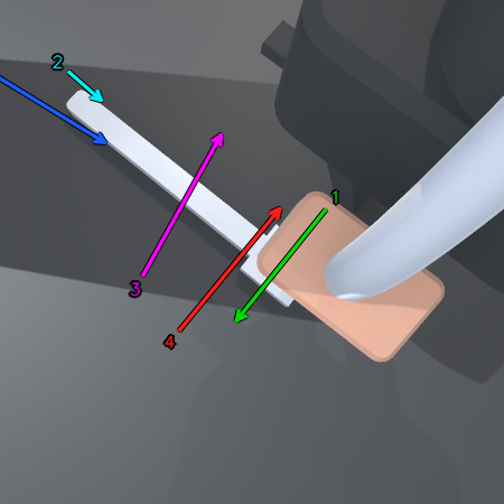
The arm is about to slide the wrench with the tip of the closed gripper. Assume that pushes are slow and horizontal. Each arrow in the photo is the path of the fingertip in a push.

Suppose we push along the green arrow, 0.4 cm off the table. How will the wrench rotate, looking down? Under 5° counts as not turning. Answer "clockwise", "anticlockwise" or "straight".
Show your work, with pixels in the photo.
The push goes from (325, 210) to (236, 320).
In the photo, it goes mostly down.
The center of mass is at (195, 197).
The push's line passes right of the center of mass.
Pushing down, right of the center of mass, turns it clockwise.
Answer: clockwise
